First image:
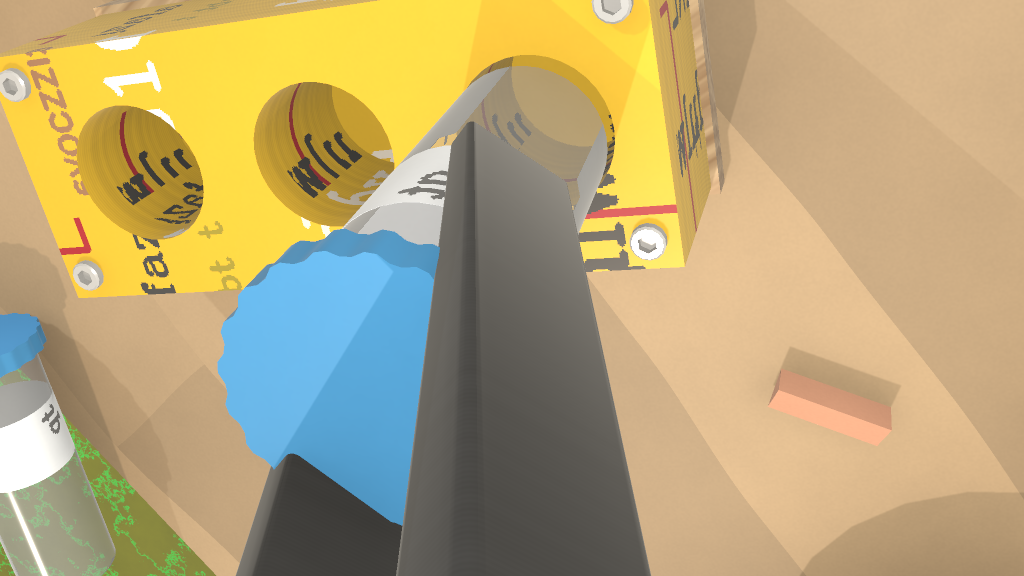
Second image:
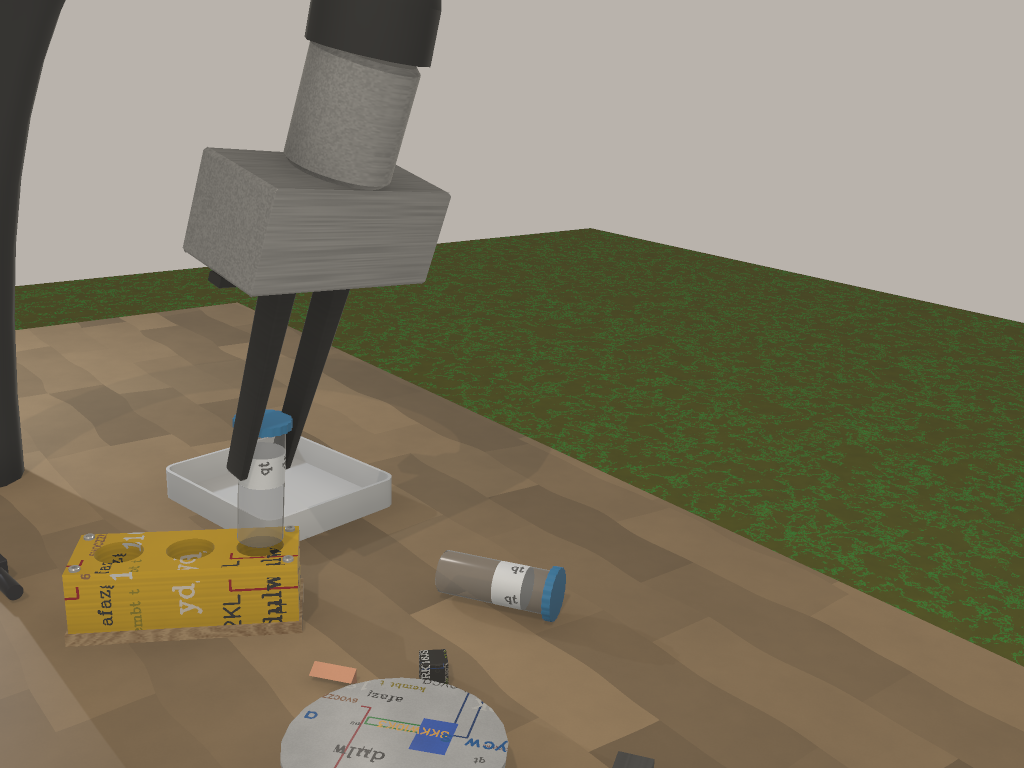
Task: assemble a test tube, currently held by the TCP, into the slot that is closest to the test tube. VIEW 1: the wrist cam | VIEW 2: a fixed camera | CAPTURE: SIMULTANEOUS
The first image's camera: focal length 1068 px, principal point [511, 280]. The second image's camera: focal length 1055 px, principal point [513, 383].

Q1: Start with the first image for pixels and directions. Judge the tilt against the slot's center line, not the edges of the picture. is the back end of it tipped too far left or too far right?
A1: right
